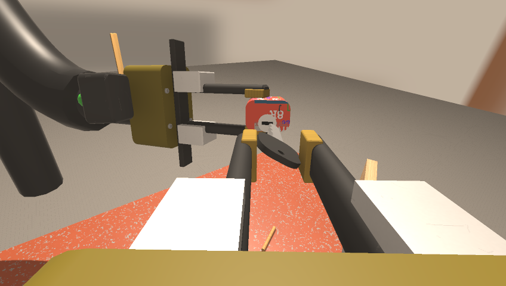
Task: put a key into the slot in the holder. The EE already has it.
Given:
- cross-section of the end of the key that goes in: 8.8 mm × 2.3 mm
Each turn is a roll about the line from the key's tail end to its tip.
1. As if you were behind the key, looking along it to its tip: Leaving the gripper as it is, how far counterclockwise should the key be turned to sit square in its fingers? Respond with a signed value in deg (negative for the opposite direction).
29

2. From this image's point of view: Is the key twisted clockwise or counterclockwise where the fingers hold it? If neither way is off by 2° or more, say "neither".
Clockwise

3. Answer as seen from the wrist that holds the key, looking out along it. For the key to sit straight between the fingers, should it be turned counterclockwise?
Yes
